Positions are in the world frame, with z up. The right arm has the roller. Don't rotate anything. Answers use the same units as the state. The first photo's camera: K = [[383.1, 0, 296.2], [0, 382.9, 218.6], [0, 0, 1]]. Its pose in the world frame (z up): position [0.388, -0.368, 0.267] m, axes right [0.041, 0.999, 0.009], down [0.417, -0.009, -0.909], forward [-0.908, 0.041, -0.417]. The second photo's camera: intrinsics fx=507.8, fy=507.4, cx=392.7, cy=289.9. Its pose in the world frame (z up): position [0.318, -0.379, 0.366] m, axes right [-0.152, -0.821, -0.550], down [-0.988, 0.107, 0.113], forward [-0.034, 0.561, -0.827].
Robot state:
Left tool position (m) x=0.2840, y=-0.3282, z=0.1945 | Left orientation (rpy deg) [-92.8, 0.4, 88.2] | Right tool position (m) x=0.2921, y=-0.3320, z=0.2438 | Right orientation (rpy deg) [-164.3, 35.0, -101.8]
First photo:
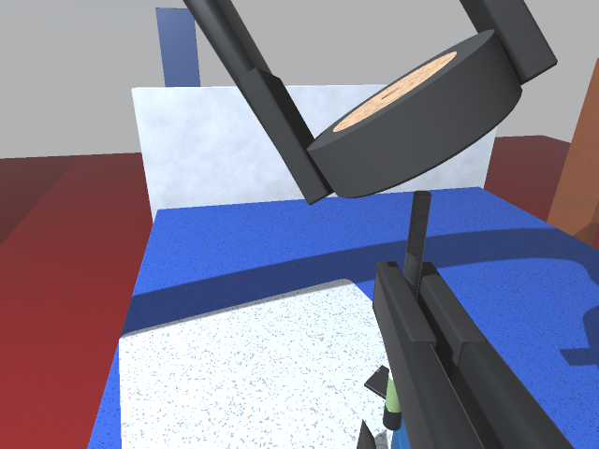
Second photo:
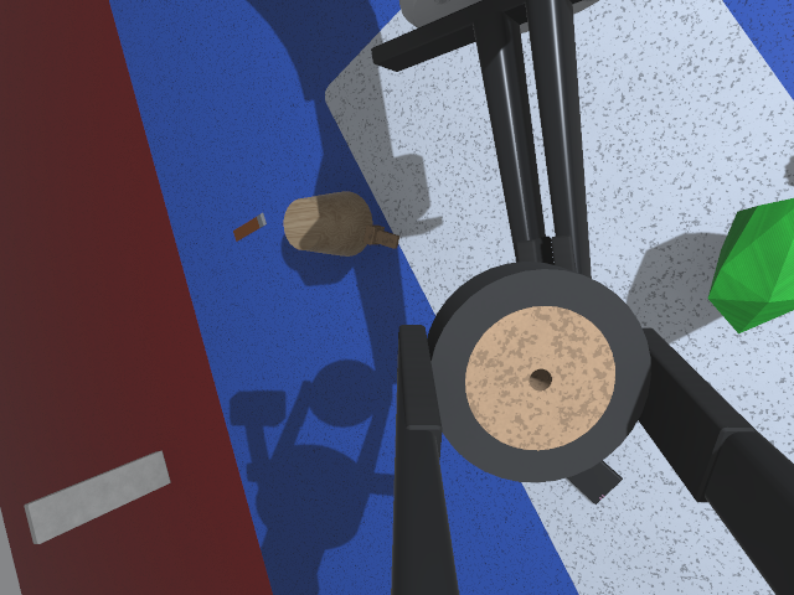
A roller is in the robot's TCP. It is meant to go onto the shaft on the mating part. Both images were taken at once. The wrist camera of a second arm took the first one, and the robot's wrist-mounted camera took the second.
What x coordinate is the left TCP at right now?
0.2840 m
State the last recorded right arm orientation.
[-164.3, 35.0, -101.8]
